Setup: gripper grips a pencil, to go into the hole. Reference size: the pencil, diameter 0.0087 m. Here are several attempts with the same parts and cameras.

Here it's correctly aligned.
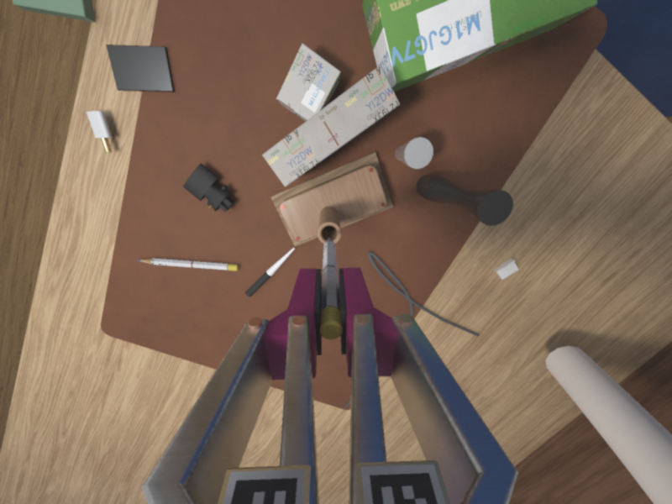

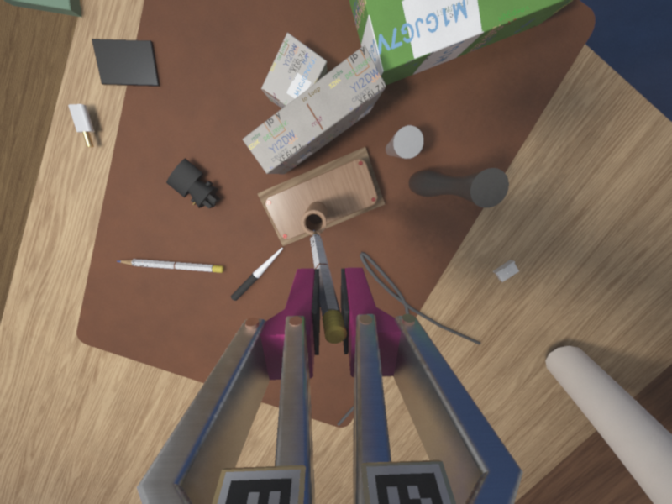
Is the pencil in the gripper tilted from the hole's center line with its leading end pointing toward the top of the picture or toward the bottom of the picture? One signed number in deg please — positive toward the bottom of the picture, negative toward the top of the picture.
-8
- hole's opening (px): [313, 222]
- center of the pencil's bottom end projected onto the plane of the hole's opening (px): [314, 230]
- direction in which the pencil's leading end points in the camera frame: [-0.14, -0.44, 0.89]

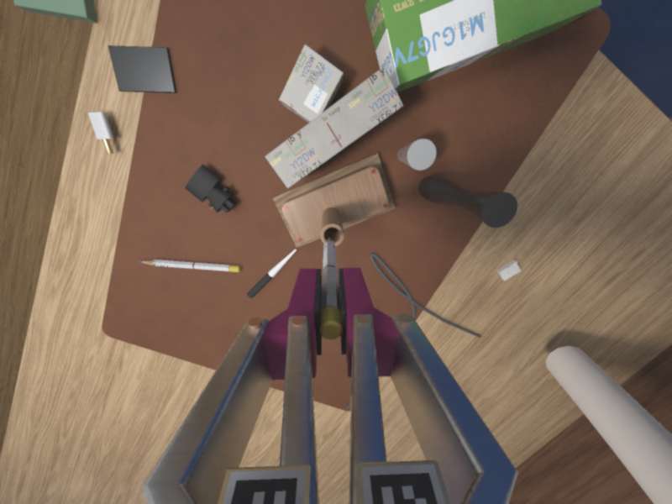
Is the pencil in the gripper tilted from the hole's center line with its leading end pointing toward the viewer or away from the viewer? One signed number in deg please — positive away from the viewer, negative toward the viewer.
0
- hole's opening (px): [332, 235]
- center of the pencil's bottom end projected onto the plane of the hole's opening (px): [329, 234]
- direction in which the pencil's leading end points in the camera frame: [-0.03, -0.38, 0.93]

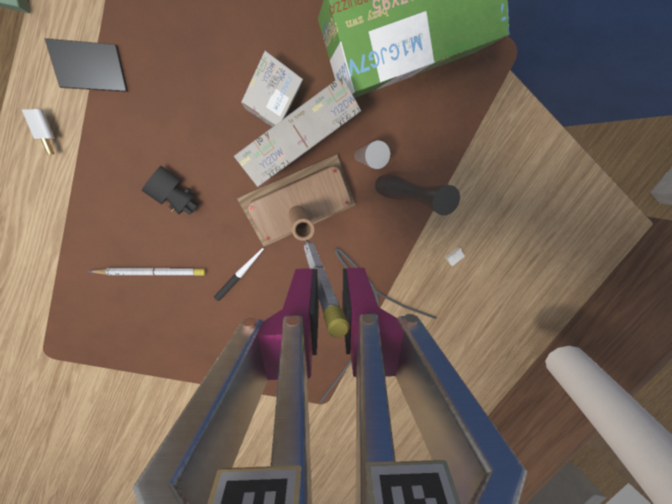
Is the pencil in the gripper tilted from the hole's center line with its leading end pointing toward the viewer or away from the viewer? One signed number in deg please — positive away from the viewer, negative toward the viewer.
0
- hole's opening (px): [303, 230]
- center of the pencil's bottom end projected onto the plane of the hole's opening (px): [303, 230]
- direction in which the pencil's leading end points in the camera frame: [-0.20, -0.36, 0.91]
